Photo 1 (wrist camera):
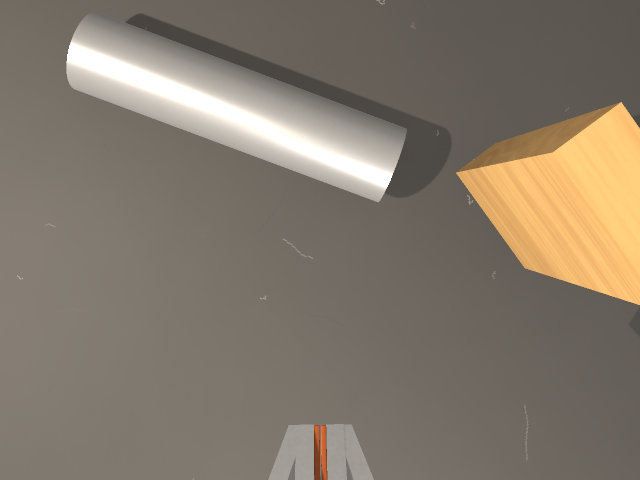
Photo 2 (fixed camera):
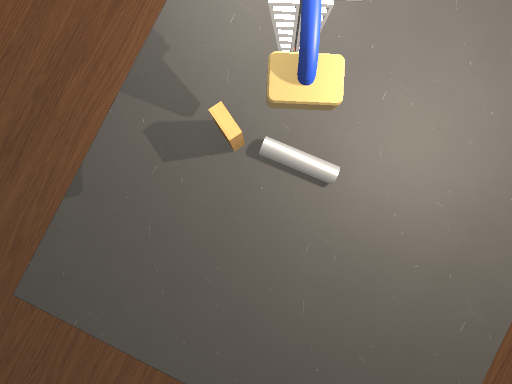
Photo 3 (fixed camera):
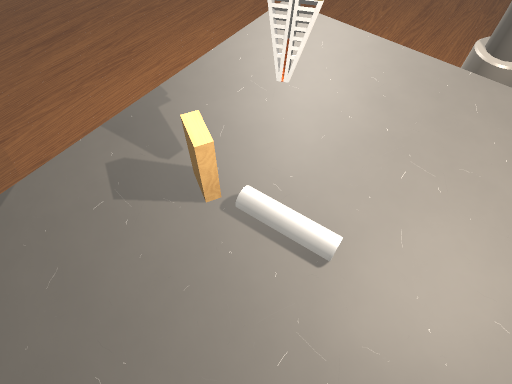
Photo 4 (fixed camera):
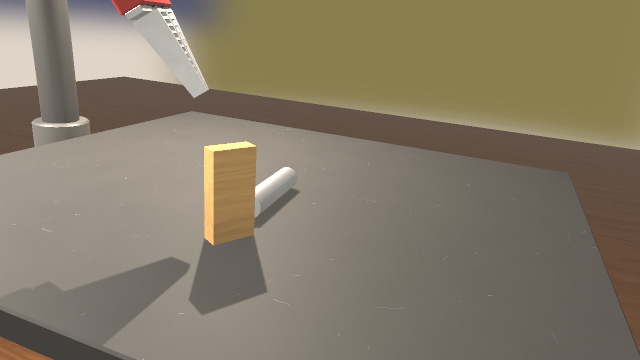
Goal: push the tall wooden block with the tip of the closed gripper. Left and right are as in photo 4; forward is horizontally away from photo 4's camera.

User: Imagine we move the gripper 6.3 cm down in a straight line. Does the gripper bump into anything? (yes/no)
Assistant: no
